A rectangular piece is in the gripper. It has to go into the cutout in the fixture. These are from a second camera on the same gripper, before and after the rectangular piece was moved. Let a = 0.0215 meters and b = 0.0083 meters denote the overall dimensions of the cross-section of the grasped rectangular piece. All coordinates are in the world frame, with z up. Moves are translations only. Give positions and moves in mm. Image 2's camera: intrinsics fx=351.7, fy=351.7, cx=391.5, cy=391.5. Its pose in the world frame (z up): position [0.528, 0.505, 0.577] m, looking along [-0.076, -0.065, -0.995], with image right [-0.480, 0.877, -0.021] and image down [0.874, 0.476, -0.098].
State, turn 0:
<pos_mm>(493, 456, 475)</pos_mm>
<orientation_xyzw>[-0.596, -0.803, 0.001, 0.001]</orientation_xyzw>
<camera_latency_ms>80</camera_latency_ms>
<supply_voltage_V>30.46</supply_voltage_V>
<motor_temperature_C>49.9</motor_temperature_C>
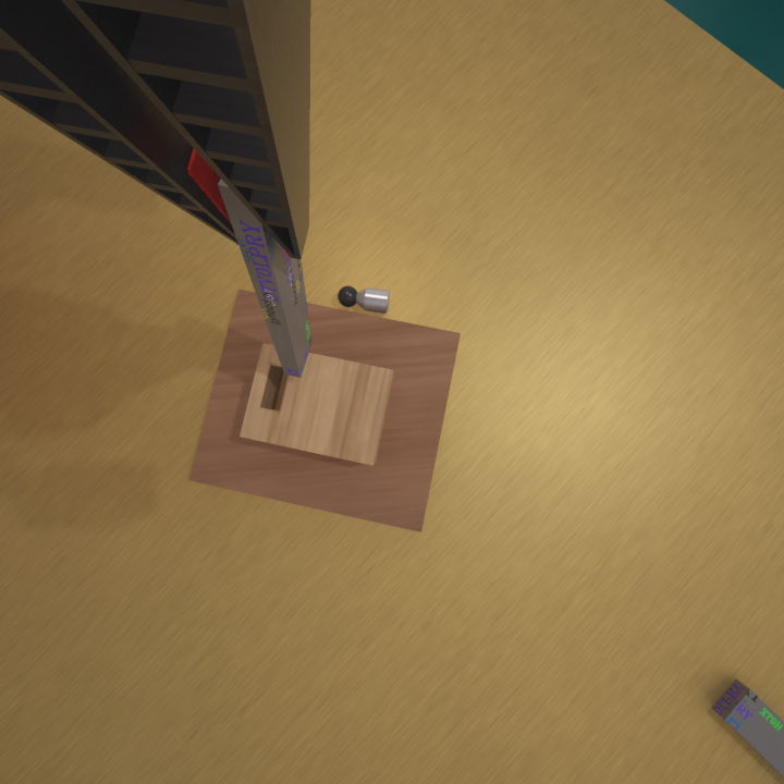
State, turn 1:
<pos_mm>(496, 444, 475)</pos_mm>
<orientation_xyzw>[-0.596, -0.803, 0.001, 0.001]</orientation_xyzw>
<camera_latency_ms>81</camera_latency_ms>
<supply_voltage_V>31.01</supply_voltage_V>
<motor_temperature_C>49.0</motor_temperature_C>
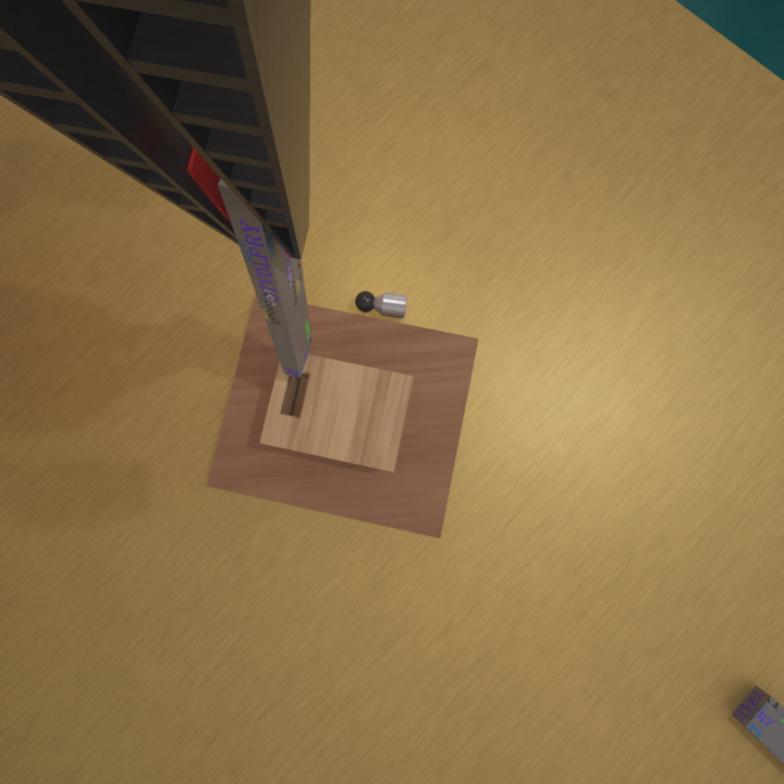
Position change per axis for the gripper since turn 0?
(3, -12, 0)
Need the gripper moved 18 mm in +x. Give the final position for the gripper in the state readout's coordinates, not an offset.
(514, 444, 475)
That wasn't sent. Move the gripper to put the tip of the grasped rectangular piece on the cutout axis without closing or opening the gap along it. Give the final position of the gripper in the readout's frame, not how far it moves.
(514, 449, 475)
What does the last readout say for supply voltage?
31.01 V
